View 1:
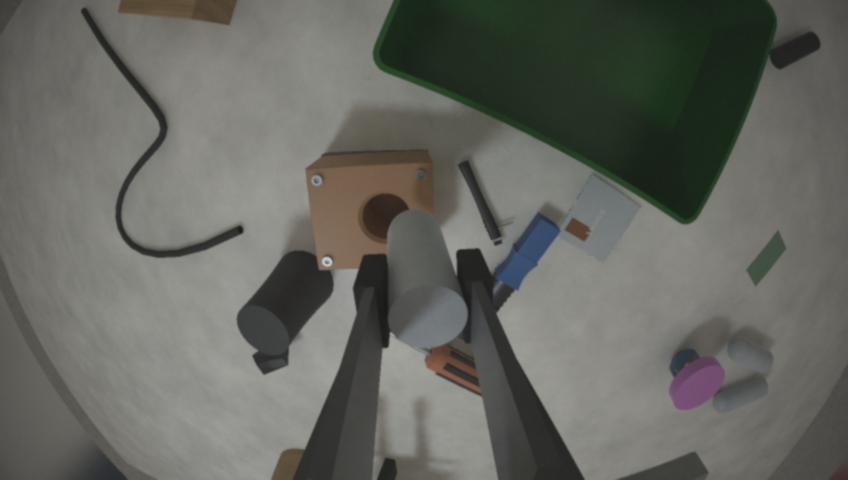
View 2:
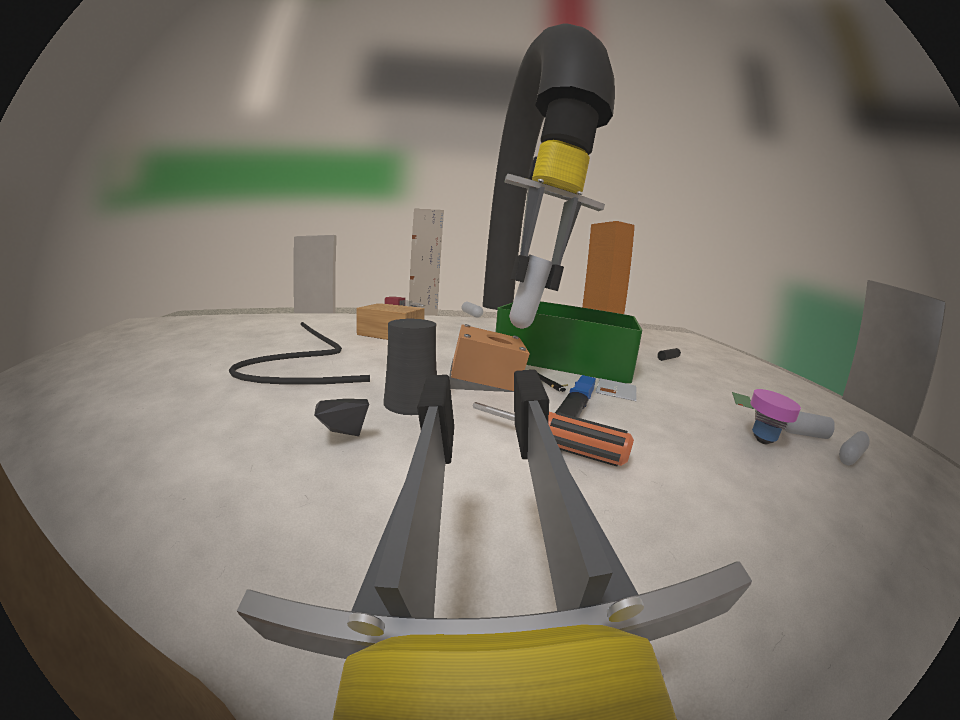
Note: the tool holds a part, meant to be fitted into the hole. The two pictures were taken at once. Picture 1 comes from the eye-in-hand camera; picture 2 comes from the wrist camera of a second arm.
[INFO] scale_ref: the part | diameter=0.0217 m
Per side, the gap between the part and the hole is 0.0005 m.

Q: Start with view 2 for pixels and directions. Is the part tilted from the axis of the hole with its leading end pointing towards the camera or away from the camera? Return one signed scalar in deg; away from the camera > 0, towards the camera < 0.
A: 2
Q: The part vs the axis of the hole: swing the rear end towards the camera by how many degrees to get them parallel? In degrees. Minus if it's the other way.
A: -2
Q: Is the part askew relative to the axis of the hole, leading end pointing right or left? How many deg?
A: 3° left
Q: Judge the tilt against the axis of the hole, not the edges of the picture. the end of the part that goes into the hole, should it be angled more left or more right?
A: right
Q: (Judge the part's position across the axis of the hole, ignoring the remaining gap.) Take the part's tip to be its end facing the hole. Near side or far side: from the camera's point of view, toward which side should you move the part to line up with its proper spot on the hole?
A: Near side
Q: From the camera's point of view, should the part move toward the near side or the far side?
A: Toward the near side.
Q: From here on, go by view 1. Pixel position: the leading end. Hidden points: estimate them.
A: (413, 225)
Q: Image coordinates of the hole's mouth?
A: (386, 217)
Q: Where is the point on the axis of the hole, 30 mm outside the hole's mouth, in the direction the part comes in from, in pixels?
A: (382, 243)
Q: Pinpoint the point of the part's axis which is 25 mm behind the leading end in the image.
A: (417, 252)
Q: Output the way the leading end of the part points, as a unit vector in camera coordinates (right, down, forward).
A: [-0.09, -0.43, 0.90]
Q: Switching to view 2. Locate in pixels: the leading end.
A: (518, 327)
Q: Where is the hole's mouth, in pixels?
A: (500, 339)
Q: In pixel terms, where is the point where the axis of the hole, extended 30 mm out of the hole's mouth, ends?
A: (509, 306)
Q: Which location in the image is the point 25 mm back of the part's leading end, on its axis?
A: (527, 300)
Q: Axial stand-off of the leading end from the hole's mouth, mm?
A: 14 mm
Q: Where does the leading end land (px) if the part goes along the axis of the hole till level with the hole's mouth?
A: (514, 342)
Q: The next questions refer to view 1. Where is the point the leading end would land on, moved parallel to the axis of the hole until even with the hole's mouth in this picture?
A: (412, 215)
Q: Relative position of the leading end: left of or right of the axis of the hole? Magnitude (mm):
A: 12 mm right
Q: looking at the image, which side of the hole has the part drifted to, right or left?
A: right
